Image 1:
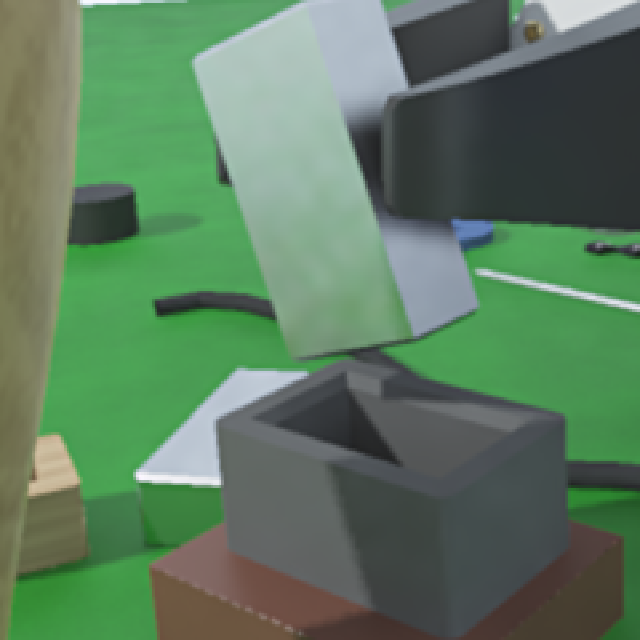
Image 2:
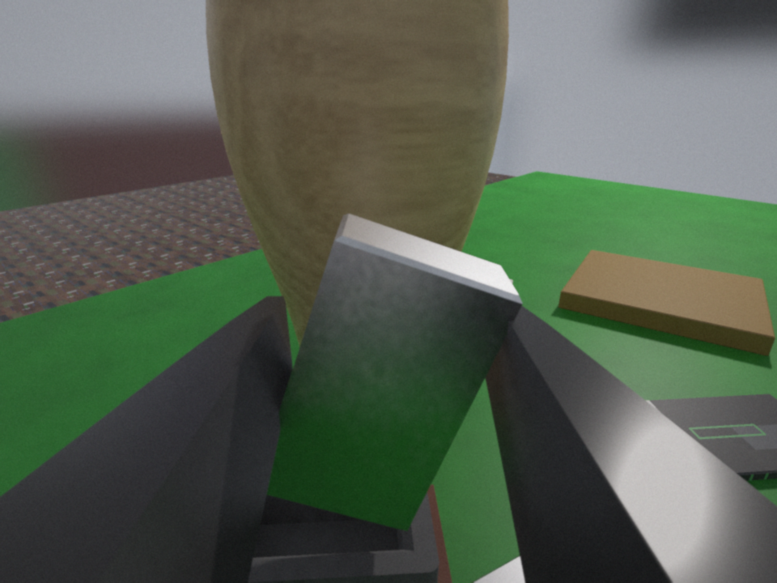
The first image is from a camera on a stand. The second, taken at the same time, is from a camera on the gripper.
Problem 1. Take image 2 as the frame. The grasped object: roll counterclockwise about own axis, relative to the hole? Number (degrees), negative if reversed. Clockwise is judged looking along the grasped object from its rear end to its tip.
-4
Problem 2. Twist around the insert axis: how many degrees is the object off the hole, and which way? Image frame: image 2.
4°, clockwise
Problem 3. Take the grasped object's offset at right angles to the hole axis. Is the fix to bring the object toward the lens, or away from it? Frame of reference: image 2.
Away from the lens, 4.9 mm.
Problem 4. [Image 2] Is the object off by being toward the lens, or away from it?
Toward the lens, 4.9 mm.
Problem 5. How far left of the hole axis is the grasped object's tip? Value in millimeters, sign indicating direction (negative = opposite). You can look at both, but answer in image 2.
-3.2
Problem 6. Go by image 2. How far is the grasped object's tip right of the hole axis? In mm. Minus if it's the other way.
3.2
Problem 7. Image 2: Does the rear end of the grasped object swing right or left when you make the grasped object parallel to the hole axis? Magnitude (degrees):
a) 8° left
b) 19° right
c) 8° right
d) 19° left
d
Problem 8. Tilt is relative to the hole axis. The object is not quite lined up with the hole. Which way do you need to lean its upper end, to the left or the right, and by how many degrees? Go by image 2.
To the left, 19°
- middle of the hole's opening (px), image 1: [388, 419]
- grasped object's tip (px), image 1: [384, 339]
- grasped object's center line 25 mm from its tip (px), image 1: [336, 194]
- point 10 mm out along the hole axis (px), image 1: [384, 361]
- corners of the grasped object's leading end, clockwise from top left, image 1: [299, 362], [356, 336], [473, 314], [416, 342]
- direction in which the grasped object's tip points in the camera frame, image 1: [0.31, 0.95, 0.06]
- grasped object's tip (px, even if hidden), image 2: [334, 484]
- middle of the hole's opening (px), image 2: [321, 508]
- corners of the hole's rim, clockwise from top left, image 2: [250, 478], [396, 471], [403, 543], [231, 552]
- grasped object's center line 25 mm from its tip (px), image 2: [373, 389]
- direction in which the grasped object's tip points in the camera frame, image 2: [-0.33, 0.87, 0.37]
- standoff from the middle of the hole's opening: 11.6 mm
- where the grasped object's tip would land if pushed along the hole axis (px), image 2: [337, 524]
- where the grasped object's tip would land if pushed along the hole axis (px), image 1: [388, 404]
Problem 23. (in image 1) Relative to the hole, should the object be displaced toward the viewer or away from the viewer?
Toward the viewer
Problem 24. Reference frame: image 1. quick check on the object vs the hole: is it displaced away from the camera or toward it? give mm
away from the camera, 5.8 mm
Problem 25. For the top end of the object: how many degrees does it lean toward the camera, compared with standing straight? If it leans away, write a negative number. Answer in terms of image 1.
-13°
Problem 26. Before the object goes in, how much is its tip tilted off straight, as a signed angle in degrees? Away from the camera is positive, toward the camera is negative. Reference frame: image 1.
-13°
